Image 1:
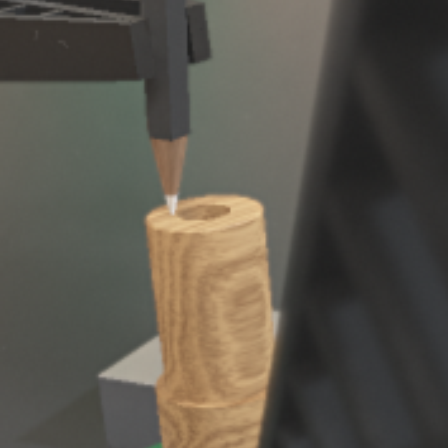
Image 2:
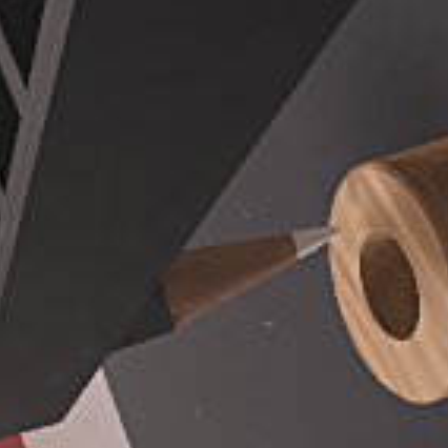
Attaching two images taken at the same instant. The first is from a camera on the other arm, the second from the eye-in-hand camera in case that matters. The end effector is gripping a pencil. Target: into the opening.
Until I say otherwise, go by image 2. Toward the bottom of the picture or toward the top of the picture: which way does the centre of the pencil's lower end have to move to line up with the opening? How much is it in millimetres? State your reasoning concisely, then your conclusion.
Leading end at (338, 230), opening at (388, 286)
Gap along the axis ≈ 1.7 mm
Pushed straight in, it lands at (355, 224)
Its miss has a component of 68.8 px toward the top of the picture
Scale that way ≈ 10.99 px/mm
Offset = 68.8 / 10.99 = 6.3 mm
Answer: Down, 6.3 mm

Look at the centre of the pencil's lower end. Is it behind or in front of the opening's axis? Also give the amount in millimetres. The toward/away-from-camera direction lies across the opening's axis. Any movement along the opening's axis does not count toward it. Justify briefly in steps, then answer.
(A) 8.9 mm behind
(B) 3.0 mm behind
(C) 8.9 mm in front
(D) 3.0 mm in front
Image 2: leading end at (338, 230), opening at (388, 286)
Image 1: leading end at (172, 212), opening at (203, 212)
Let g be the gap along the axis, d the offset away from image 2's camera, and s the offset downward in image 2
s ≈ -6.3 mm
In image 2 it looks 2.8 mm out along the axis: 0.89 g + 0.45 d + 0.01 s = 2.8
In image 1 it looks 0.6 mm out along the axis: 0.96 g - 0.28 d + 0.03 s = 0.6
Solving: g = 1.7 mm, d = 3.0 mm
Answer: B

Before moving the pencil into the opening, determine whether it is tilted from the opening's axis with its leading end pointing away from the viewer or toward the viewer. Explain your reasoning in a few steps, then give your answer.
If it were straight, the pencil would be seen about 64° from end-on
It's seen about 79° from end-on
Its back end leans 79 - 64 = 15° away from the viewer, so its leading end points toward the viewer
Answer: Toward
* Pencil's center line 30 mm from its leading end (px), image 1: (165, 63)
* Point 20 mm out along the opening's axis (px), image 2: (186, 351)
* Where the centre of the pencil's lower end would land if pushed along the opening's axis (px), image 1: (173, 221)

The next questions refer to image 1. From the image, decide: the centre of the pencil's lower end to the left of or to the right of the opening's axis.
Left

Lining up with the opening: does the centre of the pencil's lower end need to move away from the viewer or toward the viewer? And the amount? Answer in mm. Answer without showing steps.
Away, 3.7 mm

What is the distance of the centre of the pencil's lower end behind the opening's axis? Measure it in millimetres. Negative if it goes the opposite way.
-3.7
